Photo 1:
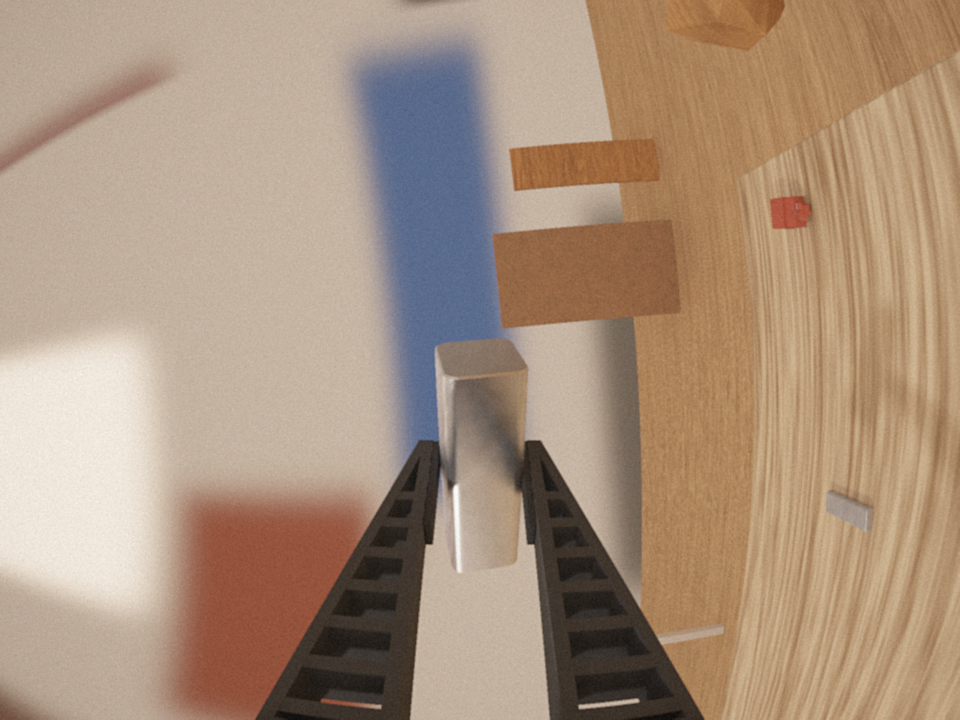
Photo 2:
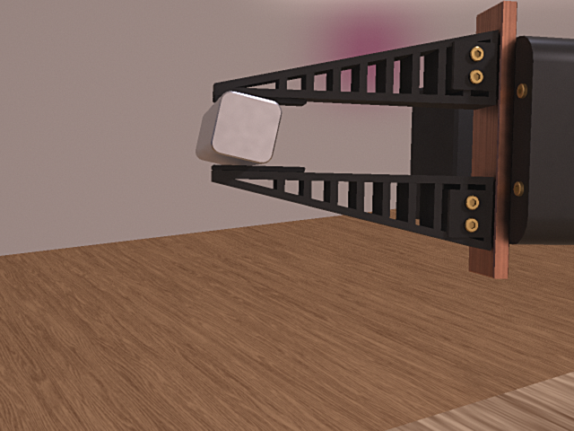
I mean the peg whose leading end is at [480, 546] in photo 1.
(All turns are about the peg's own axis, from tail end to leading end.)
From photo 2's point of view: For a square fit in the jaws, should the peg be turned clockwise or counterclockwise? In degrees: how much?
Counterclockwise, 11°
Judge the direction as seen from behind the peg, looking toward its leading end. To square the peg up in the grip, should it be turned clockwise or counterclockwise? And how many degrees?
Clockwise, 11°
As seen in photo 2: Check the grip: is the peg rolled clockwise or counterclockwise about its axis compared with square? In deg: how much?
Clockwise, 11°
